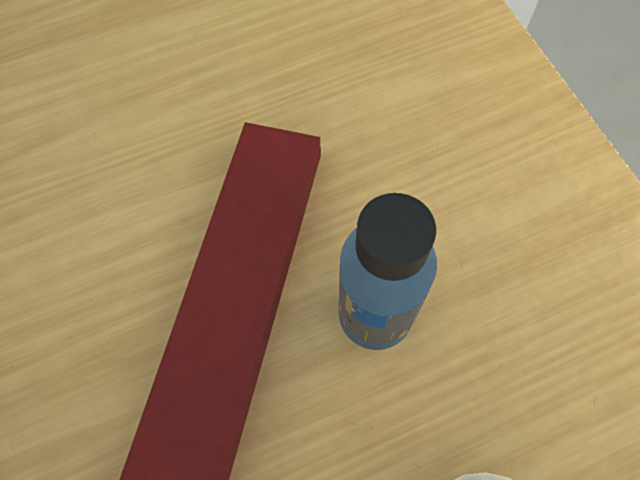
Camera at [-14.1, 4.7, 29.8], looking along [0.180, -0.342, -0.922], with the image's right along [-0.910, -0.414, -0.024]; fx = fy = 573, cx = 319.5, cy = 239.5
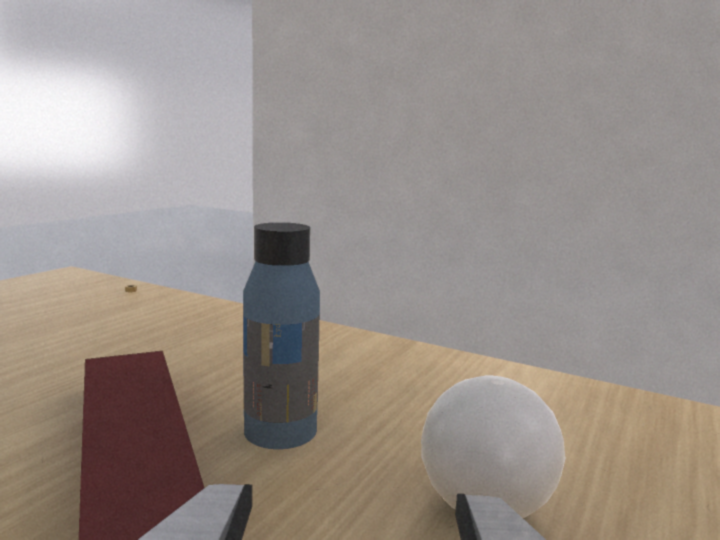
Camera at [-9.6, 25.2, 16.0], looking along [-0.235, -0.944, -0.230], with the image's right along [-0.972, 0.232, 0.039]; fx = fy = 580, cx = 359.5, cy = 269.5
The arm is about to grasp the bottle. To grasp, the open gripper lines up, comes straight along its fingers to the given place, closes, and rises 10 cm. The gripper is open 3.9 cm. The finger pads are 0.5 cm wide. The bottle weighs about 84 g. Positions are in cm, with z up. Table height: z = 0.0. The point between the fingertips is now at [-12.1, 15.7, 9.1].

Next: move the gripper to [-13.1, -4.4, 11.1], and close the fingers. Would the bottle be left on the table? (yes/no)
no

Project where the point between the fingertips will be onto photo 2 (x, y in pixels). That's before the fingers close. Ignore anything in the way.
[288, 226]

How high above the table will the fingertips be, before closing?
11.1 cm

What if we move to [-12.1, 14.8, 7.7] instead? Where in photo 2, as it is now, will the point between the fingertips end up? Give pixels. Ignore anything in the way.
[342, 531]

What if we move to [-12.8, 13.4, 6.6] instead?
[358, 532]
